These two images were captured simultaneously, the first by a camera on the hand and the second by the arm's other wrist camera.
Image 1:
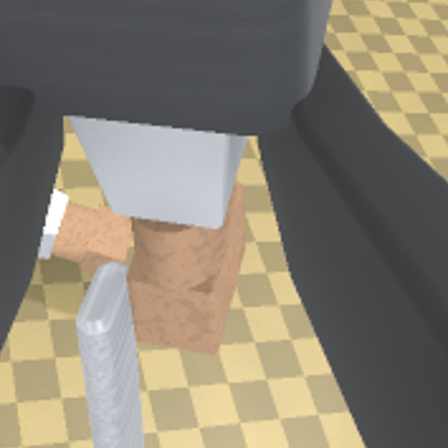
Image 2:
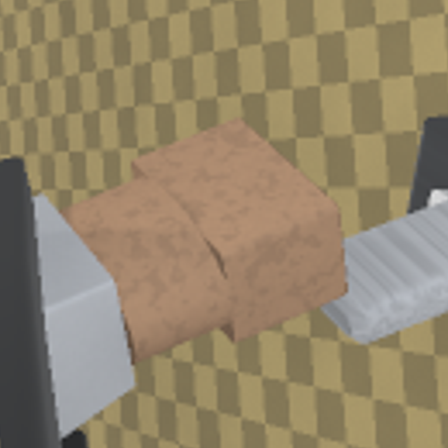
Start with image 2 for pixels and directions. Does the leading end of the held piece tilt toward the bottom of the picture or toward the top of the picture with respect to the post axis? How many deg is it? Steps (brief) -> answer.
Leading end at (292, 202)
20 mm back along its center line: (108, 279)
If it were straight, that would be at (105, 271)
The difference has a component of 8.6 px toward the bottom of the picture
At about 10.7 px/mm, that's 8.6 / 10.7 = 0.8 mm
Its rear end leans asin(0.8 / 20) = 2° that way, so its leading end points toward the top of the picture
=> Up, 2°

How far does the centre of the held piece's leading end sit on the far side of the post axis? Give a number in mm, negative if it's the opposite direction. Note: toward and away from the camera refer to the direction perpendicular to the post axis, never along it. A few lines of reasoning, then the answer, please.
Image 2: leading end at (292, 202), post at (323, 302)
Image 1: leading end at (193, 292), post at (102, 291)
Let g be the gap along the axis, d the offset away from image 2's camera, and s the offset downward in image 2
s ≈ -10.1 mm
In image 2 it looks -1.0 mm out along the axis: 0.93 g + 0.37 d + 0.01 s = -1.0
In image 1 it looks -1.6 mm out along the axis: 0.64 g + 0.73 d - 0.24 s = -1.6
Solving: g = 1.9 mm, d = -7.2 mm
=> -7.2

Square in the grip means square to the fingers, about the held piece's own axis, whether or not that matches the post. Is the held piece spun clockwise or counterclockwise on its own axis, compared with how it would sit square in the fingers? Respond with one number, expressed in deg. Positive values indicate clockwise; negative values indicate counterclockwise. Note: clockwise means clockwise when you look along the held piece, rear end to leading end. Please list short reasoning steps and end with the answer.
Across its leading end, its midline runs from (287, 157) to (297, 246)
Square in the fingers, that would run from (279, 151) to (305, 252)
So it's rolled about 15° clockwise
=> 15
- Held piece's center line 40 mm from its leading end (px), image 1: (171, 51)
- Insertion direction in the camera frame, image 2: [0.92, -0.31, 0.23]
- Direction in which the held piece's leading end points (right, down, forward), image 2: [0.91, -0.35, 0.22]
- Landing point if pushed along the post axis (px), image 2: (310, 195)
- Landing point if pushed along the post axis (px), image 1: (193, 301)
